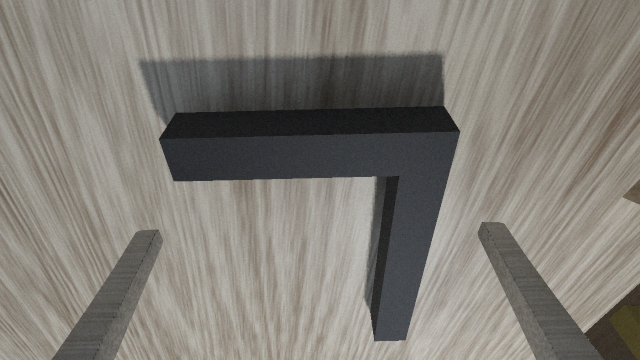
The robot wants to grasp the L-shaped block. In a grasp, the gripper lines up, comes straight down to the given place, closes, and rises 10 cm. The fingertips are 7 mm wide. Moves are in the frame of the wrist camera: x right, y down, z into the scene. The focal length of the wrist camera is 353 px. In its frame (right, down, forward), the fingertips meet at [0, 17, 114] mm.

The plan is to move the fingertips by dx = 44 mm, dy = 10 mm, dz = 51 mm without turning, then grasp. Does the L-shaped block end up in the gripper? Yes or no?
No
